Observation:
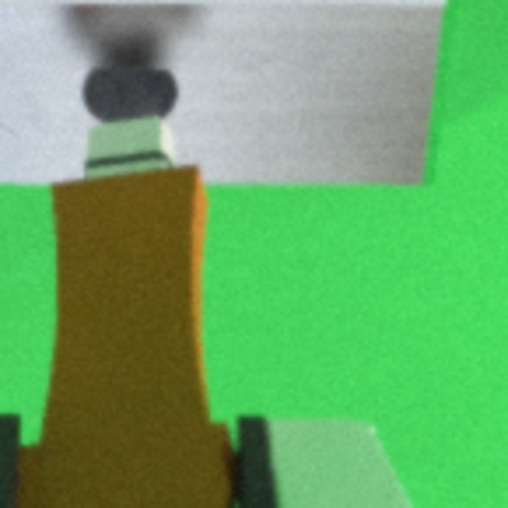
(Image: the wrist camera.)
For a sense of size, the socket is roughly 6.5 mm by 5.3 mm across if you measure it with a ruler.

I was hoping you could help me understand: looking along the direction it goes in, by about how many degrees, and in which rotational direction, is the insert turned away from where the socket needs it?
11° counterclockwise
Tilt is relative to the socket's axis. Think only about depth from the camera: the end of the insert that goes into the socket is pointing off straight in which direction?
Toward the camera
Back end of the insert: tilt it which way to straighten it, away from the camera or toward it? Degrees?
Toward the camera, 5°
